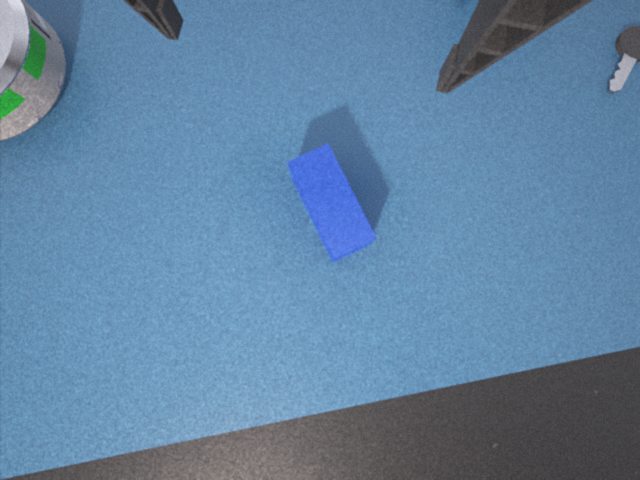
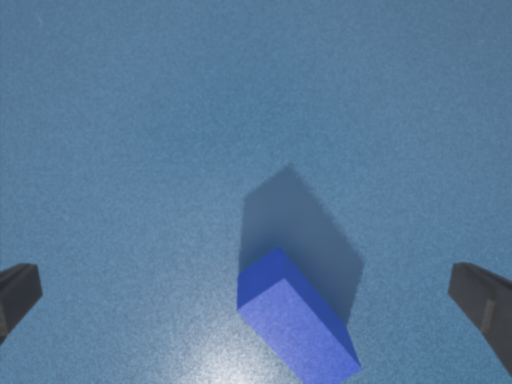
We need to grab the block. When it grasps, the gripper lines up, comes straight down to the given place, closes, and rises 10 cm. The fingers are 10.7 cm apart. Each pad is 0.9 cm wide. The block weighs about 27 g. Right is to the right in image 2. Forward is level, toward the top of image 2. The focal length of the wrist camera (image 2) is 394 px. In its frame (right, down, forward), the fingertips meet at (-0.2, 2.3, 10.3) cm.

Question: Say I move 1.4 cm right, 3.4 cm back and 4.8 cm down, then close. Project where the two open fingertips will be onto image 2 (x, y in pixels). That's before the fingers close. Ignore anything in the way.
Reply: (151, 290) and (414, 289)

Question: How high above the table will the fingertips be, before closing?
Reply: 1.3 cm

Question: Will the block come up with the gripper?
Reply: Yes

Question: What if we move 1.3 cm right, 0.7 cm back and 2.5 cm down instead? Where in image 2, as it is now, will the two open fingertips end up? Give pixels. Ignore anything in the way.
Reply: (123, 256) and (447, 255)

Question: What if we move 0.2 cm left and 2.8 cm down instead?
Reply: (77, 234) and (402, 233)

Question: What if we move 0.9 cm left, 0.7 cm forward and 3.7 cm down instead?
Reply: (65, 204) and (377, 204)
